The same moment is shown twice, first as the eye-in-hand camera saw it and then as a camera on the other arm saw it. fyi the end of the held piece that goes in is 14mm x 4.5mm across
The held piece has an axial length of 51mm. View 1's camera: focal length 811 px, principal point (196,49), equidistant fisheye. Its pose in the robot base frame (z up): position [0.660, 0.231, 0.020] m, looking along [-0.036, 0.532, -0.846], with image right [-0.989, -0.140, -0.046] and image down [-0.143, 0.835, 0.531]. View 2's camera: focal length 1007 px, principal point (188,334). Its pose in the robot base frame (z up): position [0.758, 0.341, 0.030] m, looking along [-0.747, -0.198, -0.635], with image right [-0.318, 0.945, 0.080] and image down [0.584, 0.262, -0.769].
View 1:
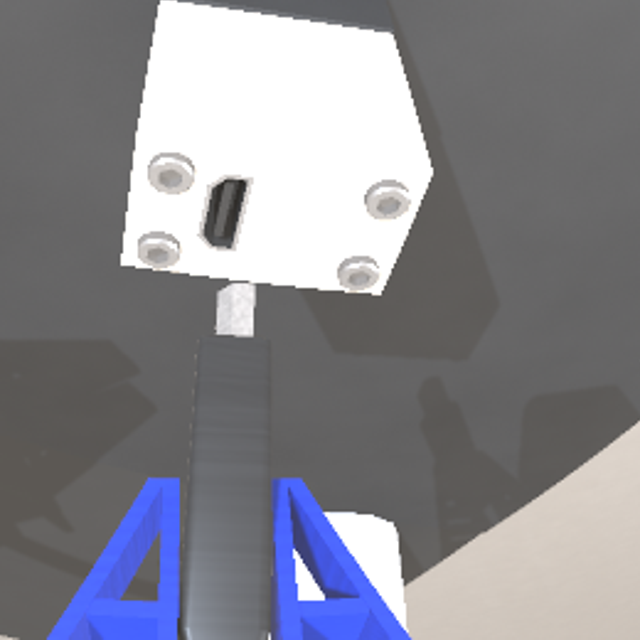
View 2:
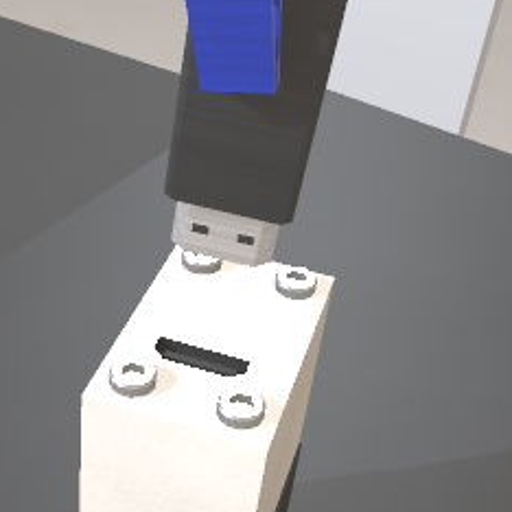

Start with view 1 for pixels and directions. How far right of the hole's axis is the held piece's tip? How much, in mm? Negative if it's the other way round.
+1.8
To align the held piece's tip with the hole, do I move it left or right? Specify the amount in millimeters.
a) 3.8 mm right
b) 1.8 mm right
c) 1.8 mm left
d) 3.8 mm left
c
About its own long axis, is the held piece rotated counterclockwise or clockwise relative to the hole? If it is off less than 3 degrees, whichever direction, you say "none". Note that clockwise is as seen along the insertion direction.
counterclockwise
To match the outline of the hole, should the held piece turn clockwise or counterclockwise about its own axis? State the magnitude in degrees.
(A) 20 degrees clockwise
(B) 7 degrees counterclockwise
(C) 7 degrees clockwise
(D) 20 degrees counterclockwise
C
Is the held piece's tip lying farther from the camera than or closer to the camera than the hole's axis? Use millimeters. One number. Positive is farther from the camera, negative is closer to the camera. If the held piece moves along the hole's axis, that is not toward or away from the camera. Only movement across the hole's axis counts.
+1.0
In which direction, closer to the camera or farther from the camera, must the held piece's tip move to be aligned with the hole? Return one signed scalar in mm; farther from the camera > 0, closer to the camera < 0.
-1.0
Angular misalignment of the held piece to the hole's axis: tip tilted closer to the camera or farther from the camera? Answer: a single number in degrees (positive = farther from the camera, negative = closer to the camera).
-3
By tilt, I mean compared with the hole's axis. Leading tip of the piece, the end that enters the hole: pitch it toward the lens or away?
Away
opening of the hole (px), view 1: (223,213)
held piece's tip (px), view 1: (233,313)
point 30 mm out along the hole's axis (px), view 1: (218,380)
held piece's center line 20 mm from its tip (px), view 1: (229,446)
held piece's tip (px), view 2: (221,250)
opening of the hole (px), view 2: (200,358)
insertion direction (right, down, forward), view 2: [-0.08, 0.77, 0.63]
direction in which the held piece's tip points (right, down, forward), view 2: [-0.14, 0.75, 0.65]
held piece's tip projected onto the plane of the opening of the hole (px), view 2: (208,352)
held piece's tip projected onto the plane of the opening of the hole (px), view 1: (235,218)
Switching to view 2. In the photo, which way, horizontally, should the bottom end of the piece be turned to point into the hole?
Right
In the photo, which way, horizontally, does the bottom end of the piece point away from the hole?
Left
